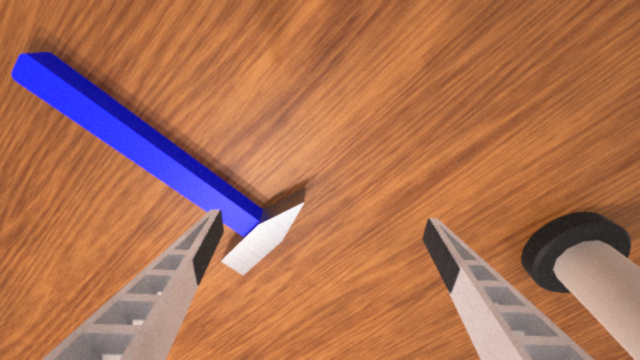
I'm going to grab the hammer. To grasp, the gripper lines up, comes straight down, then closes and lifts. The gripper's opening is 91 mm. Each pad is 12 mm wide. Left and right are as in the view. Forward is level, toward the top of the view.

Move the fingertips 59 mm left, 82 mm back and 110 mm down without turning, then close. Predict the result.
It's held firmly, and lifts cleanly.

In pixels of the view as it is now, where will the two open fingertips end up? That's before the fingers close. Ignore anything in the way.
(207, 224) and (307, 228)
